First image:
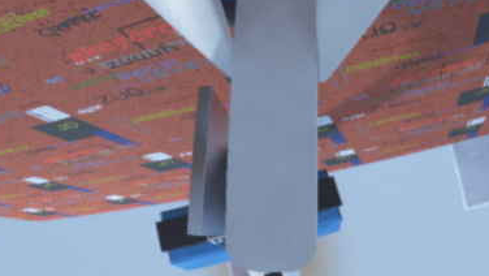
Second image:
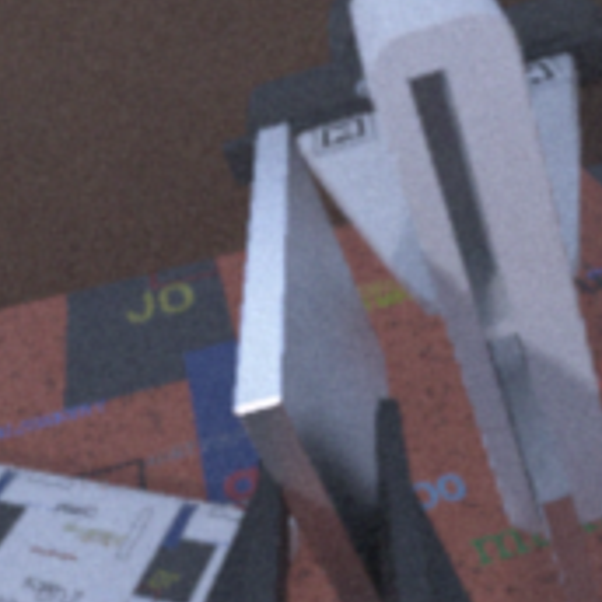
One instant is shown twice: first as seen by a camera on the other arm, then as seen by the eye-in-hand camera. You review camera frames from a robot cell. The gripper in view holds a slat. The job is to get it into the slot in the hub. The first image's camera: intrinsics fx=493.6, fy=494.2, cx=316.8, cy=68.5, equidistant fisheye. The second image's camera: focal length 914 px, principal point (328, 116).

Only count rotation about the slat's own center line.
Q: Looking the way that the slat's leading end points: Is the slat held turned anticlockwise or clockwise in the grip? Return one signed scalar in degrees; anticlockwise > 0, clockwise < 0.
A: 18
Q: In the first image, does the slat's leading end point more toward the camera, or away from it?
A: toward
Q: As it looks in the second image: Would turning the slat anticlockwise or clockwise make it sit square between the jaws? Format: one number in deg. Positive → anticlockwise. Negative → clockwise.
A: -18
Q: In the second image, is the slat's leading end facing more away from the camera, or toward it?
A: away
